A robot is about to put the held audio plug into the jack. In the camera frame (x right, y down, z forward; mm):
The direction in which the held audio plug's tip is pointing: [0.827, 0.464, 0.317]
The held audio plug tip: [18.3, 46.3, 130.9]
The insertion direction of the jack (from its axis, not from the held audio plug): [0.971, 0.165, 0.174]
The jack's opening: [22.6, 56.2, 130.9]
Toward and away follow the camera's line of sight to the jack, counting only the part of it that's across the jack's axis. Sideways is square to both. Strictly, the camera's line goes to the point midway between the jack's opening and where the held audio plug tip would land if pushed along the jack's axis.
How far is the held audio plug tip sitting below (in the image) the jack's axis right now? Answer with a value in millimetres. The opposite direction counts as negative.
-8.8
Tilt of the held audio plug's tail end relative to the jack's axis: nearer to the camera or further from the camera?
Nearer
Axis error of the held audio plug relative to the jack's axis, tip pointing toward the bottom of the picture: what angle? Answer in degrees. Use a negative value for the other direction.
14
